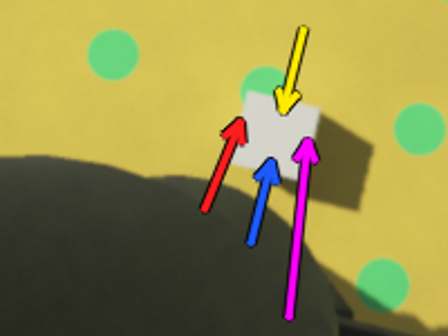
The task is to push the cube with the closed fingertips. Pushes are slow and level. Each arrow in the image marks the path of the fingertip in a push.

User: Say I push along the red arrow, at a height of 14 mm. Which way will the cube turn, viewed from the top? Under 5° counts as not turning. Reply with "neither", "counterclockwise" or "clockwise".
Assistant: clockwise
